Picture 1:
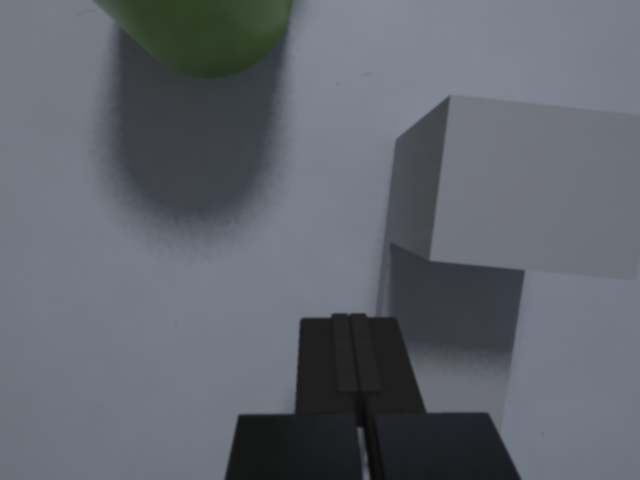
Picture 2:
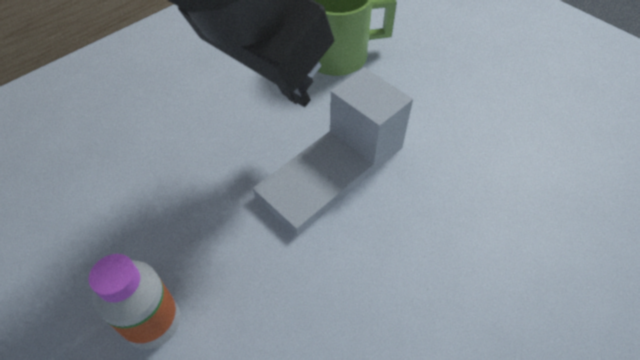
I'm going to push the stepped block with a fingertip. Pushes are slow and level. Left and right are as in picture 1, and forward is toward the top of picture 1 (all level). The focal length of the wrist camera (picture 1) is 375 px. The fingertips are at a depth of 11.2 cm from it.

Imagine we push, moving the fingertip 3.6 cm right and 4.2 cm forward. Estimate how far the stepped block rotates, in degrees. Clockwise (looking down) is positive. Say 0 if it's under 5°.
21

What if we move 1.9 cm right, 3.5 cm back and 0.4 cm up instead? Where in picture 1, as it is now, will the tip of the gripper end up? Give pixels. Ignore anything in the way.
(411, 449)

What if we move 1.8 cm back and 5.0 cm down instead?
(337, 332)
